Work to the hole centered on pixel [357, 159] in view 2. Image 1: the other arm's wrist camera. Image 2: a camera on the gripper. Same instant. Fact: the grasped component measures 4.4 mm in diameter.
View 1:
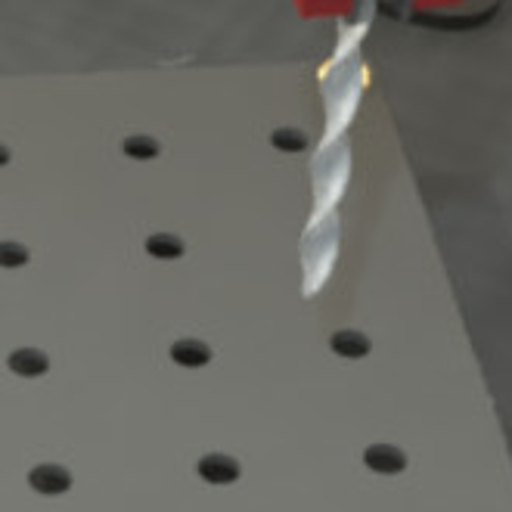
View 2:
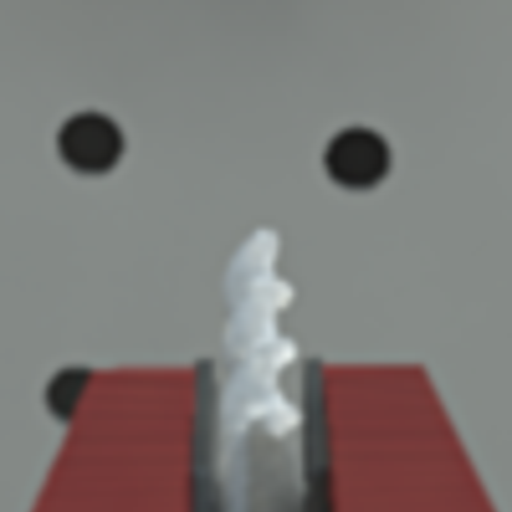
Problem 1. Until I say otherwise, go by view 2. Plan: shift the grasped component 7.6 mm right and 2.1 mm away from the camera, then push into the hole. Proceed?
Yes. It's already straight, so go ahead.
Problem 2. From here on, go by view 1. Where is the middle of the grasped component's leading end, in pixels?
(312, 285)
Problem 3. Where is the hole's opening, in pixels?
(218, 468)
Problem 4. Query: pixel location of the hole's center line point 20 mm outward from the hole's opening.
(234, 345)
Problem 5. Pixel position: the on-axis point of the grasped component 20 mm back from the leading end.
(333, 144)
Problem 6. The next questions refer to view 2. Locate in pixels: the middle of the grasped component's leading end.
(256, 258)
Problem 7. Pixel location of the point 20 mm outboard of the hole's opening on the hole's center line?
(369, 237)
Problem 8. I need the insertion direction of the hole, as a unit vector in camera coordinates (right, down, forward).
[-0.01, -0.23, 0.97]
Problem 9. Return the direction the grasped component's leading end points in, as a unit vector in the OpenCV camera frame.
[-0.01, -0.23, 0.97]
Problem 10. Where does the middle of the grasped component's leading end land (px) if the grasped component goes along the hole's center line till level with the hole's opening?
(254, 141)
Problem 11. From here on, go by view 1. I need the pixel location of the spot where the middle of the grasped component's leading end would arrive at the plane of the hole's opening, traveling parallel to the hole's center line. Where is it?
(285, 470)
